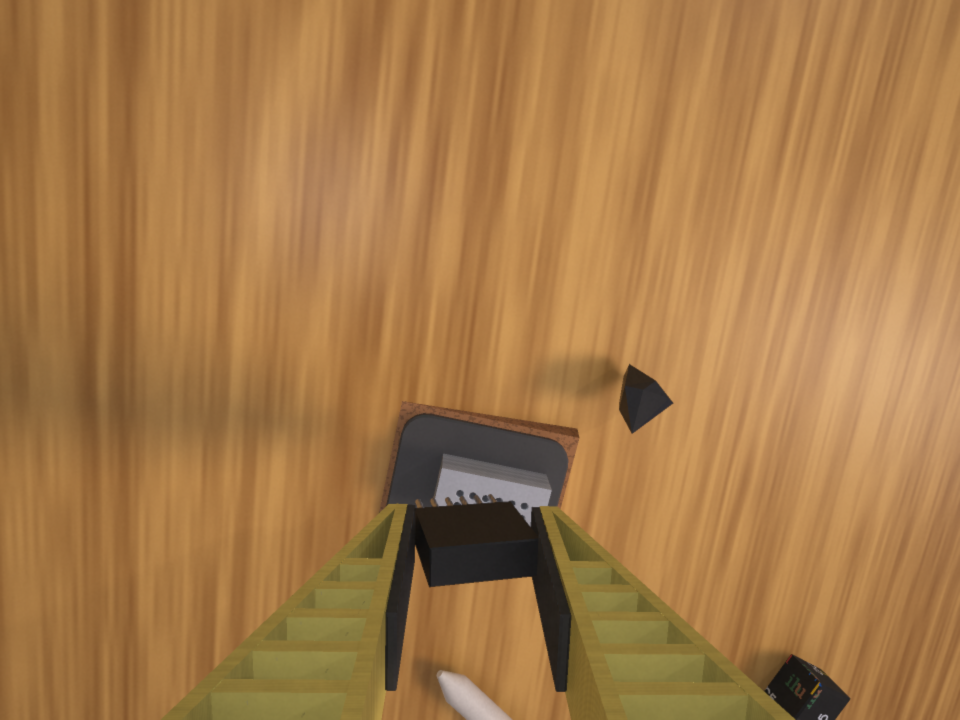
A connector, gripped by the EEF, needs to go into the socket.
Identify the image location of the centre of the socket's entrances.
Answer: (490, 506)

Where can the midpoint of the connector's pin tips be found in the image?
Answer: (454, 506)

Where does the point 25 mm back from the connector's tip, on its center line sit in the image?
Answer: (480, 553)

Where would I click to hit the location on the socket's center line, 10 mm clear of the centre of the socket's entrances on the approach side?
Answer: (492, 523)

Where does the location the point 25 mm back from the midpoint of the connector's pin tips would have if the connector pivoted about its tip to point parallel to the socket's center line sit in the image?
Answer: (452, 560)

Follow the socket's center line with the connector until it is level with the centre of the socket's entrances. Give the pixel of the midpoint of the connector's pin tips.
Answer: (455, 481)

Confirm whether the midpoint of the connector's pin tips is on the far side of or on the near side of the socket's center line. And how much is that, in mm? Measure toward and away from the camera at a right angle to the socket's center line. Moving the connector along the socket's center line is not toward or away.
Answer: near side, 7.4 mm

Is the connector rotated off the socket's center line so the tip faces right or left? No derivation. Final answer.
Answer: left

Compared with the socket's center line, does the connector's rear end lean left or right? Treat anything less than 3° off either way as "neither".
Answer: right

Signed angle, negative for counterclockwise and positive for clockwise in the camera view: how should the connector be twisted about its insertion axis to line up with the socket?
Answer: 11°

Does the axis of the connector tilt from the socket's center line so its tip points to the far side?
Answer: yes

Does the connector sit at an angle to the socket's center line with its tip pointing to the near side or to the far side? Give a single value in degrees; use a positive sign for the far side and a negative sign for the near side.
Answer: 2

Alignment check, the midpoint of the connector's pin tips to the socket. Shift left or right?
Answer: right

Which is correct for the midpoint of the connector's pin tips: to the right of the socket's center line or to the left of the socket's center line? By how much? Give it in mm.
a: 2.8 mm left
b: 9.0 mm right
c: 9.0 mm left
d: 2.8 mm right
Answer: c
